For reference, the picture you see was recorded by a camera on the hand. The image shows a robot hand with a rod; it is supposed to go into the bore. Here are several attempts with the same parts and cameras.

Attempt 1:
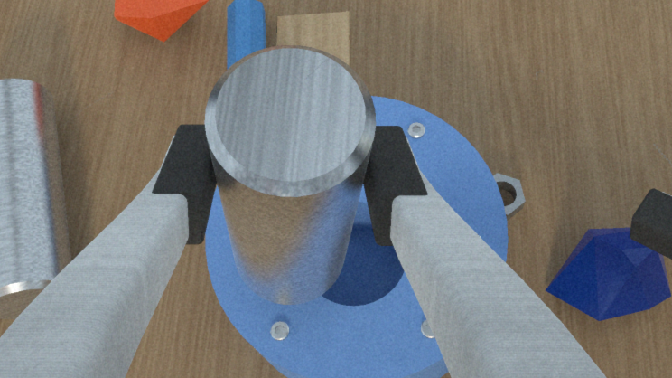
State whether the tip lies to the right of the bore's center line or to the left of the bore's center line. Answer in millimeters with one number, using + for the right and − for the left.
-16.4

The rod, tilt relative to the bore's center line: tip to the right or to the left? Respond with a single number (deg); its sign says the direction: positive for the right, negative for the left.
-8.3

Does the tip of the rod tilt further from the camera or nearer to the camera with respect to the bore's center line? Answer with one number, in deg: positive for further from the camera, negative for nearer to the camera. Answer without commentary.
3.5
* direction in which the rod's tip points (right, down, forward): [0.00, 0.45, 0.89]

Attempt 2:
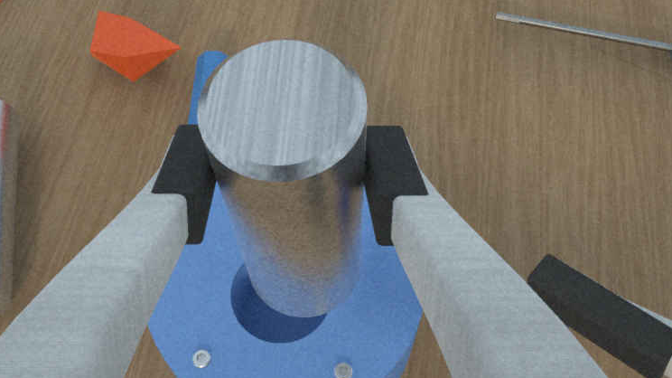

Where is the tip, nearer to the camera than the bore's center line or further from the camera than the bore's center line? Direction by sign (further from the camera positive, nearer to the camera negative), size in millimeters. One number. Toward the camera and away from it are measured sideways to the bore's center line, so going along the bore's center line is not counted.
-2.5

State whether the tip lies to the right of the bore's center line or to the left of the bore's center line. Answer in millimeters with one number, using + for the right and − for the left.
7.6

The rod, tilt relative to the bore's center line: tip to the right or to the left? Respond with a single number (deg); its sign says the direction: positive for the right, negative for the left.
1.4

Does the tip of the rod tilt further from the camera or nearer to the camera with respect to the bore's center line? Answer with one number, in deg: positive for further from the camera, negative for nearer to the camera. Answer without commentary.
2.6
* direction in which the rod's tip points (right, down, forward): [0.07, 0.52, 0.85]

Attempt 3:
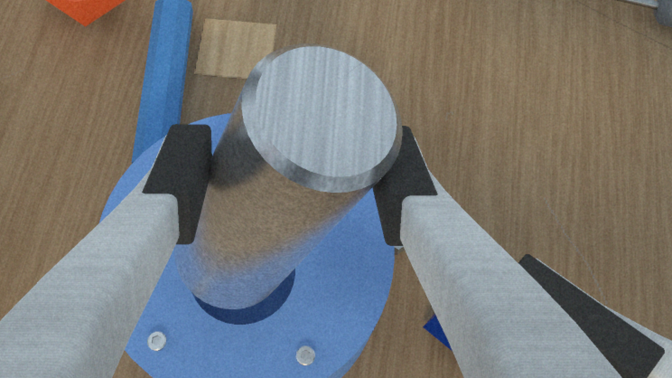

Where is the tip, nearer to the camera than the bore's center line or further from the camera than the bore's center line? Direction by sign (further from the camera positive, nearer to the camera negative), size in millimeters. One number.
1.2

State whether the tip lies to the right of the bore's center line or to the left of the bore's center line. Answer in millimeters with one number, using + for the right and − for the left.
-2.5

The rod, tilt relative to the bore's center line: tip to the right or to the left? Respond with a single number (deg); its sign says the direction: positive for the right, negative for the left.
-16.4
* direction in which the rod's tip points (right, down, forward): [-0.29, 0.47, 0.84]

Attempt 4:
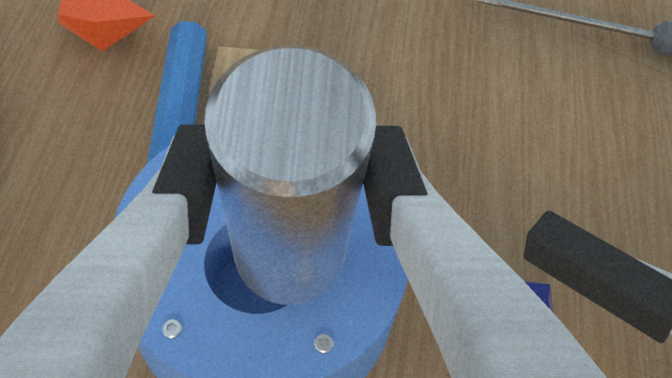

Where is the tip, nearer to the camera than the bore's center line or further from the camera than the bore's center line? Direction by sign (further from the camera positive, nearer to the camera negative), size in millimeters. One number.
-0.7

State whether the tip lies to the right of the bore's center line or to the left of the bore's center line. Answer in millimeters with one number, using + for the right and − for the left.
8.7

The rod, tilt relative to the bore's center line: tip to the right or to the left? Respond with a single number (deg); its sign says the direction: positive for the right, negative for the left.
0.8

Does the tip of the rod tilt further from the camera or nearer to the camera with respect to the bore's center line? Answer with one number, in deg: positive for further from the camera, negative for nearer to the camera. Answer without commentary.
8.5
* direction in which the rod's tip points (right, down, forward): [0.00, 0.45, 0.89]

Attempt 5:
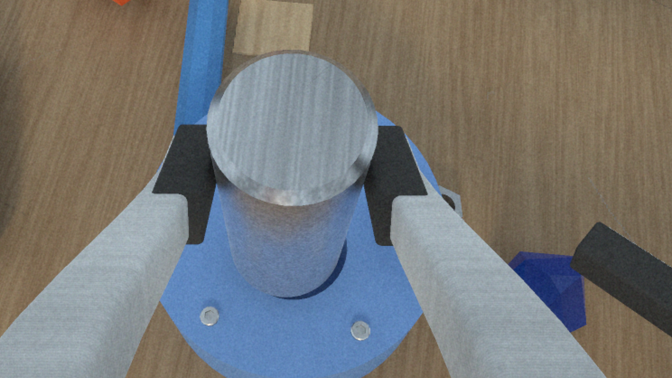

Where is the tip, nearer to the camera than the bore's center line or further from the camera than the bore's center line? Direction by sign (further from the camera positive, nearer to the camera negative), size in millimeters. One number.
-0.7

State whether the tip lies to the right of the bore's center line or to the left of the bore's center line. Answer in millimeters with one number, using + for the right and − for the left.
-2.0

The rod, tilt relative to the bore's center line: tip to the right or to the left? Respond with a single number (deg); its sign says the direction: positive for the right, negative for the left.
-1.0

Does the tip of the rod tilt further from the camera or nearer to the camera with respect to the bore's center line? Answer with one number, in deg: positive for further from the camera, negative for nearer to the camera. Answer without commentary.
2.5
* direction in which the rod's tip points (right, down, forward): [-0.02, 0.41, 0.91]

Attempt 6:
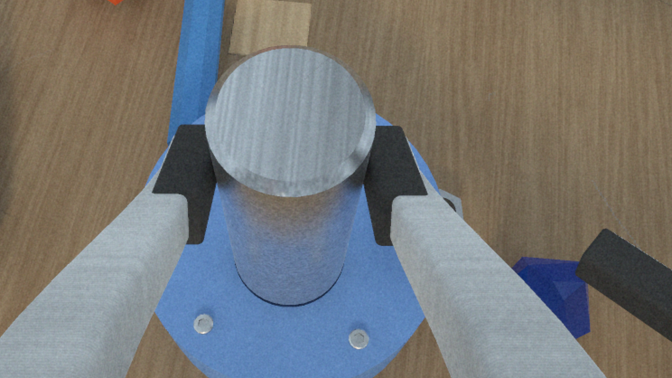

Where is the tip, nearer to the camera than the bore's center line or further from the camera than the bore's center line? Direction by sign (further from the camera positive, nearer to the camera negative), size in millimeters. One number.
0.0

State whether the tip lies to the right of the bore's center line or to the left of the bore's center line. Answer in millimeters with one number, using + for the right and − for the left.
0.0

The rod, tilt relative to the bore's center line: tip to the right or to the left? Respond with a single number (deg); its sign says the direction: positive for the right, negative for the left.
0.0

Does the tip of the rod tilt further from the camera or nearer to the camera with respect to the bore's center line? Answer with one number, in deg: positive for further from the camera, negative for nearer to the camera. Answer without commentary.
0.0
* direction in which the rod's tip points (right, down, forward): [0.00, 0.45, 0.89]
